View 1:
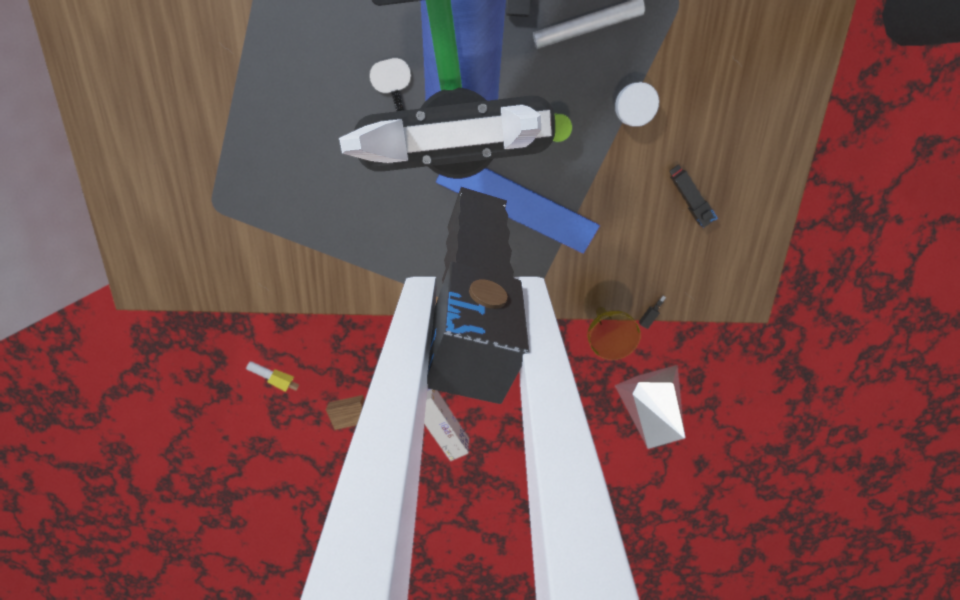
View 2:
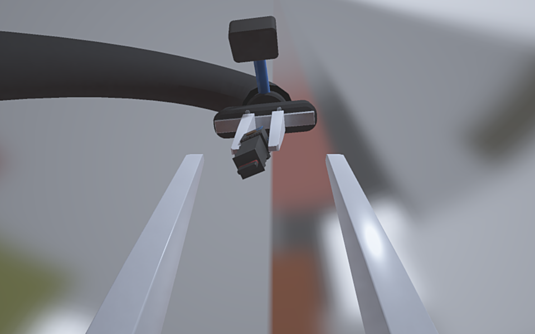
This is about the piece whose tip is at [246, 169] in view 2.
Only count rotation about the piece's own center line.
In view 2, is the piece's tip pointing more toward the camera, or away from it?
Toward
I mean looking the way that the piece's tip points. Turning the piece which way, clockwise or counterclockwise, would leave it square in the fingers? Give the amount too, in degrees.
Counterclockwise, 18°
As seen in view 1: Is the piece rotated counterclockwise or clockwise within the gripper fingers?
Clockwise
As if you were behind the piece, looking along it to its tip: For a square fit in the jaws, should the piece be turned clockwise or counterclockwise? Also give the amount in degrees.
Counterclockwise, 18°
